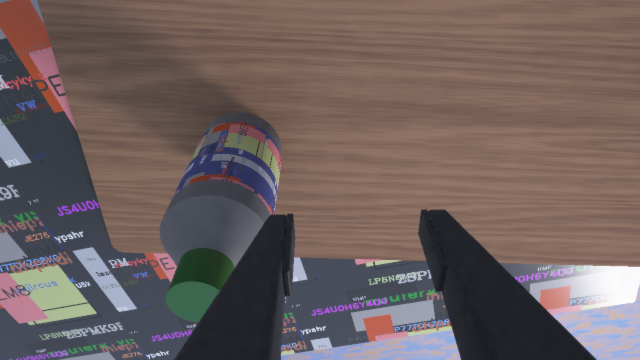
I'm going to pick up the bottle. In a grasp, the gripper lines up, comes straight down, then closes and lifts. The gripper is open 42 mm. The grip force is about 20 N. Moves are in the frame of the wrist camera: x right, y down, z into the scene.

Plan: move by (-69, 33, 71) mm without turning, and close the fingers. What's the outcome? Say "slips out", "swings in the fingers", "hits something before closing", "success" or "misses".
success

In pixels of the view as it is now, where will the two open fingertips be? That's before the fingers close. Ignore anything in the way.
(167, 275) and (249, 273)

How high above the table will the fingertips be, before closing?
123 mm
